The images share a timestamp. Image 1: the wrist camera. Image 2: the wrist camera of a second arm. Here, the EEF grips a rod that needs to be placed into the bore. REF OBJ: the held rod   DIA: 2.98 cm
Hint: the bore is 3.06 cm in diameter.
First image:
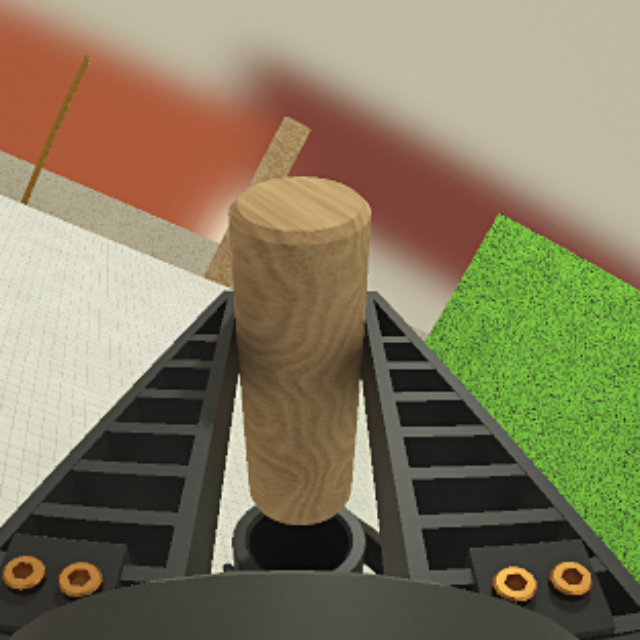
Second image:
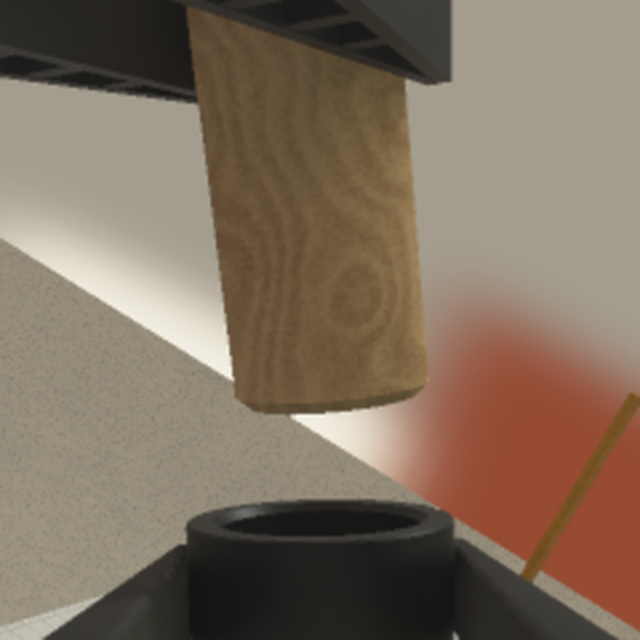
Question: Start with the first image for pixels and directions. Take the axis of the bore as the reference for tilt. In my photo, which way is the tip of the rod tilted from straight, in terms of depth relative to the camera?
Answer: Away from the camera
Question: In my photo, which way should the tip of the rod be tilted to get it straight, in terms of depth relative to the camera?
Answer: Toward the camera
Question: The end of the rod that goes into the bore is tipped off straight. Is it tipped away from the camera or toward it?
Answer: away
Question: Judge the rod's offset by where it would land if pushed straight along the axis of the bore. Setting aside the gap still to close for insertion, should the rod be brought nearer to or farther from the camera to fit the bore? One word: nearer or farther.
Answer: nearer
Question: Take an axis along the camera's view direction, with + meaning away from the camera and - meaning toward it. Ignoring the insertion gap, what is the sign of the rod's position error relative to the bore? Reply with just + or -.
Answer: +
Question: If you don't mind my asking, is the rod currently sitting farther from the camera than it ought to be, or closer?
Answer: farther
